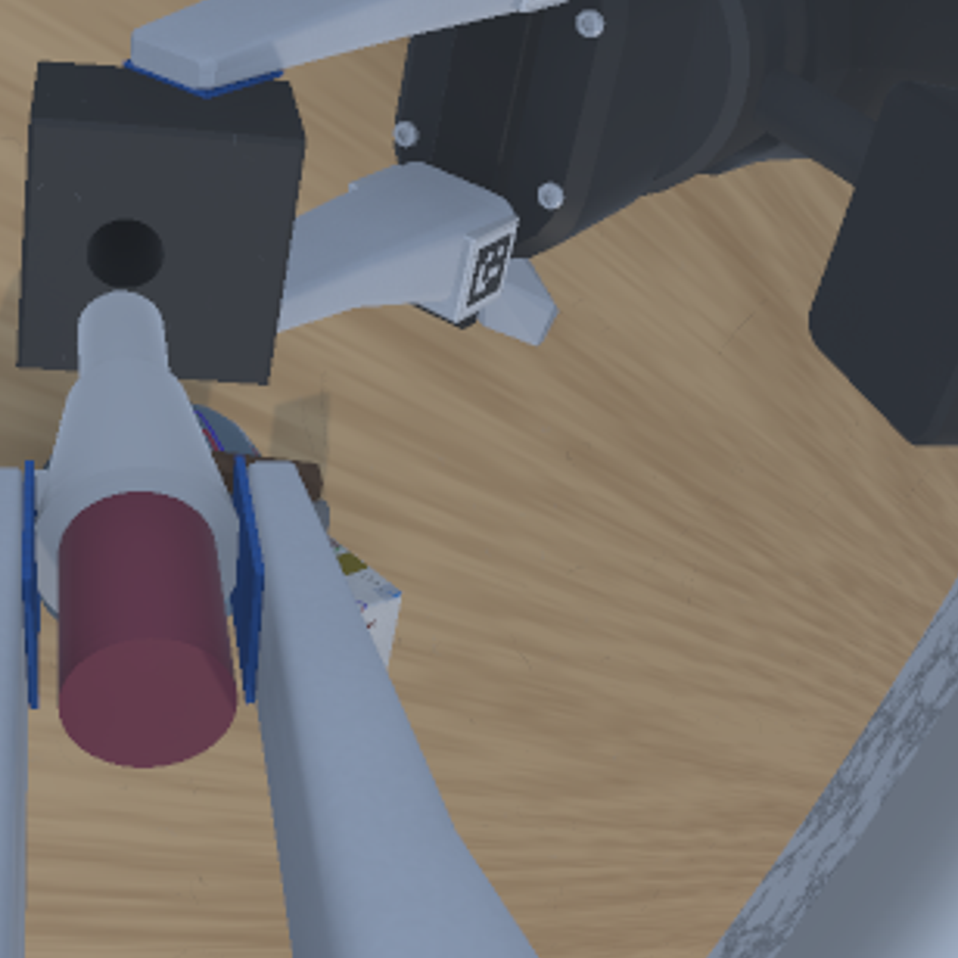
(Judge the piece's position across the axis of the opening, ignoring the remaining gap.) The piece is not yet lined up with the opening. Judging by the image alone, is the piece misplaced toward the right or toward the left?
Toward the left
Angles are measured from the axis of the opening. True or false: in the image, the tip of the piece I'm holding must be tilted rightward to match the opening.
True
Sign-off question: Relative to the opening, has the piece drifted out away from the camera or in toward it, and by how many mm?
In toward the camera, 3 mm
